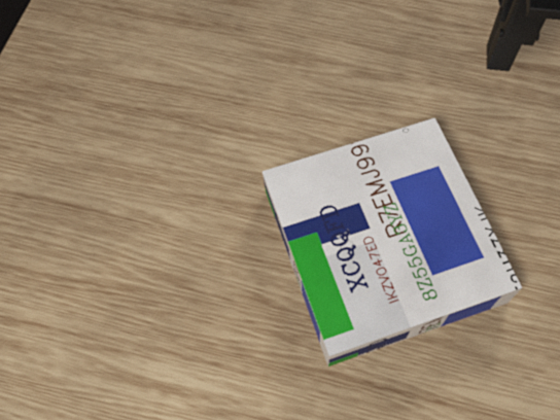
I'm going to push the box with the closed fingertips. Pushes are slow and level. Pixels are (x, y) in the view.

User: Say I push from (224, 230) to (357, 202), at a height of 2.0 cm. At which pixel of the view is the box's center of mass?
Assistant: (384, 236)

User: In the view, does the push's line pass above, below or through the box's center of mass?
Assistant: Above it

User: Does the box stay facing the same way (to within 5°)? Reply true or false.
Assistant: false
